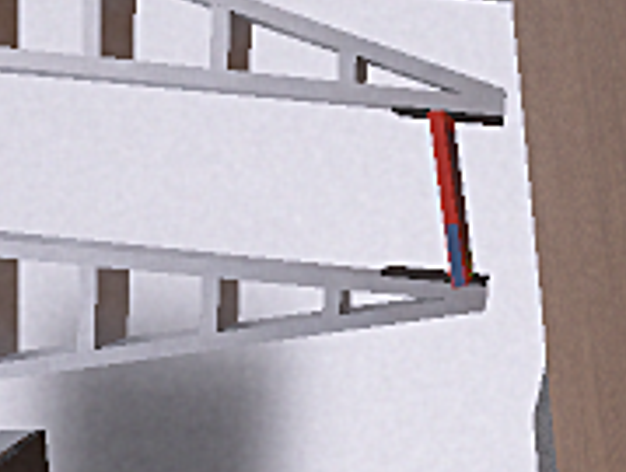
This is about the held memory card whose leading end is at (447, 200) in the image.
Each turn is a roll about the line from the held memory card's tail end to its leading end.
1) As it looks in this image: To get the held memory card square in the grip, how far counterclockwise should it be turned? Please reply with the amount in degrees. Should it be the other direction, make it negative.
-13
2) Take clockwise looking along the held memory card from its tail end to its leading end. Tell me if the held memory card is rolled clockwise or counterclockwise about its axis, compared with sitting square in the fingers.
clockwise
